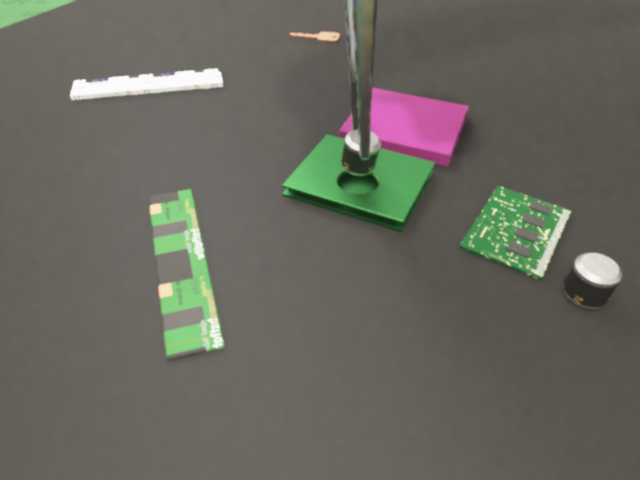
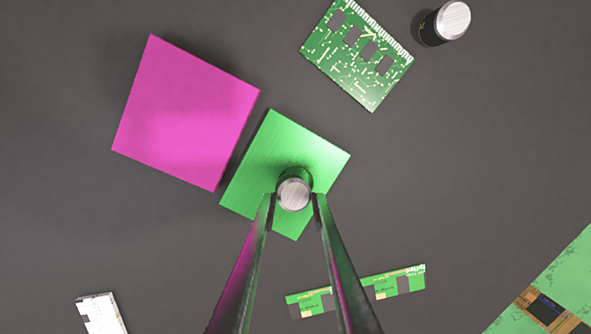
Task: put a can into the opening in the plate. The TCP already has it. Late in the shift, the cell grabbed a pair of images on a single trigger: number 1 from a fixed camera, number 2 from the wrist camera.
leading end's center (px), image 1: (357, 166)
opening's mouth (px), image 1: (357, 180)
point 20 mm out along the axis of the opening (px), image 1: (360, 152)
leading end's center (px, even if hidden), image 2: (289, 187)
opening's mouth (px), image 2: (295, 183)
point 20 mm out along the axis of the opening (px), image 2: (297, 194)
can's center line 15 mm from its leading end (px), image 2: (293, 193)
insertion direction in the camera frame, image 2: [-0.06, -0.23, 0.97]
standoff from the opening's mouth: 0.0074 m
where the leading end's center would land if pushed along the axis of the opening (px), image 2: (289, 184)
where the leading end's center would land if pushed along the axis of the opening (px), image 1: (356, 176)

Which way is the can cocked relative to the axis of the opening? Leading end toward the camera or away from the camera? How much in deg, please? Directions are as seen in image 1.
away, 4.3°

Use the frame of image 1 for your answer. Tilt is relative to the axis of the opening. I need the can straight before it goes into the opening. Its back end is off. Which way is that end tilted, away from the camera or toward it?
Toward the camera.

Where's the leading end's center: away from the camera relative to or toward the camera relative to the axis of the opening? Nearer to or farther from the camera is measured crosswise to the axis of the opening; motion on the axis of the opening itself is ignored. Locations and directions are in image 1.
away

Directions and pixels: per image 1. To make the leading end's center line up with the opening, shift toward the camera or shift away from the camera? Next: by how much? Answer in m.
toward, 0.0041 m

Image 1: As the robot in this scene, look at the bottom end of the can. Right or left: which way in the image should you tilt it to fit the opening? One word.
right

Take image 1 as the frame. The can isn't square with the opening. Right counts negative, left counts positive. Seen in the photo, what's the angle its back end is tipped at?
-7.1°

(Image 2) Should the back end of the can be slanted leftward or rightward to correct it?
It should be slanted leftward.
